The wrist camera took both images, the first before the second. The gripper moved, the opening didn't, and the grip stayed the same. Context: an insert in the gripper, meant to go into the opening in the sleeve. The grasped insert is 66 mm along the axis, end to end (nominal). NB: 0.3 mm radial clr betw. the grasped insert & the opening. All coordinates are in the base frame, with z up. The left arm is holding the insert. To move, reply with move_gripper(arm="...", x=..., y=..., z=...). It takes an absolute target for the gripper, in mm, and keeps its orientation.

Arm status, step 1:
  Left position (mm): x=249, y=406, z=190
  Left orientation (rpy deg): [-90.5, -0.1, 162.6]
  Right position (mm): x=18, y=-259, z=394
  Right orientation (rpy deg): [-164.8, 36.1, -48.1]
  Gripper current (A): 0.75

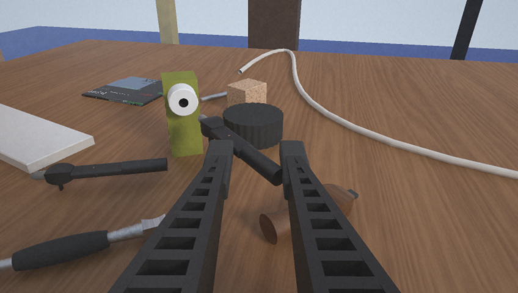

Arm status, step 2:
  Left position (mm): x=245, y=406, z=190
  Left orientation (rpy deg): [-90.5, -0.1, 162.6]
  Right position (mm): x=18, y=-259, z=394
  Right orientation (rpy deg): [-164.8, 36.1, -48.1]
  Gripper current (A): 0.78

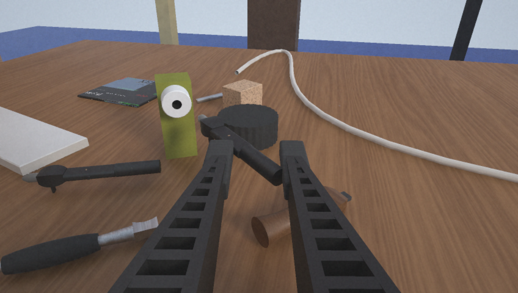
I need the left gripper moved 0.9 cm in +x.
move_gripper(arm="left", x=254, y=406, z=190)

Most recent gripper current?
0.78 A
